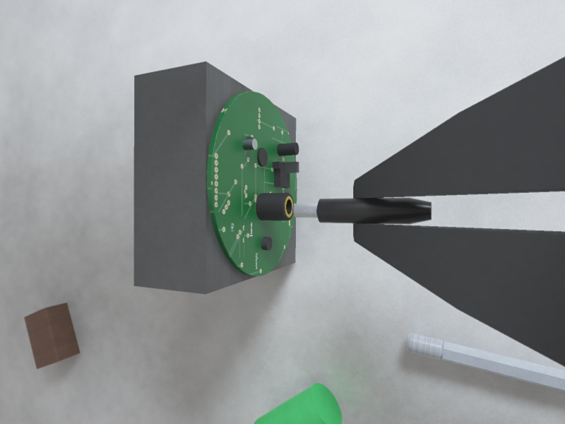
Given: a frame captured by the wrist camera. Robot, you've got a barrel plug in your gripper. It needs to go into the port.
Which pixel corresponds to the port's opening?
[288, 206]
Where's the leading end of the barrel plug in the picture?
[294, 210]
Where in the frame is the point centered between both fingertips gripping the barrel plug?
[356, 210]
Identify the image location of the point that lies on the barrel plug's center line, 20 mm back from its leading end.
[344, 210]
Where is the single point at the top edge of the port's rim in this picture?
[288, 199]
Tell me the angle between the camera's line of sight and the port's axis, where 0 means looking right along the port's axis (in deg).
67
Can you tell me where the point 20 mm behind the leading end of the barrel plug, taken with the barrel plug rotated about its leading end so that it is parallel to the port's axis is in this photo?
[344, 210]
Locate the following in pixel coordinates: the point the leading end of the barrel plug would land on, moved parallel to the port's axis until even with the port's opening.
[288, 210]
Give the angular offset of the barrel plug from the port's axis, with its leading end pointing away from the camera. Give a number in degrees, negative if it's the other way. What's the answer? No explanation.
0
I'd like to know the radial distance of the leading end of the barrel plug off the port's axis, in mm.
1.6
